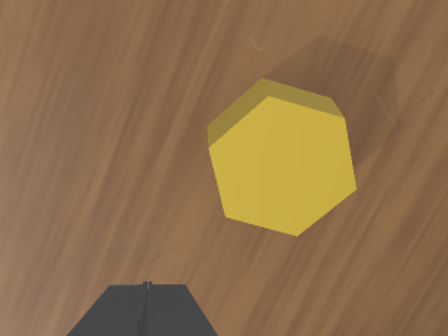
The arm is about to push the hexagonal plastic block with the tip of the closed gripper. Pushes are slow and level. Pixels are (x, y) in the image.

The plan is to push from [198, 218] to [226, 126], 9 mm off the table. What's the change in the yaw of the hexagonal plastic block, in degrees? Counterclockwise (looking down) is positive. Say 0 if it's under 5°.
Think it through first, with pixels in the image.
In the image, it goes mostly up.
The center of mass is at [279, 156].
The push's line passes left of the center of mass.
Pushing up, left of the center of mass, turns it clockwise.
Answer: -40
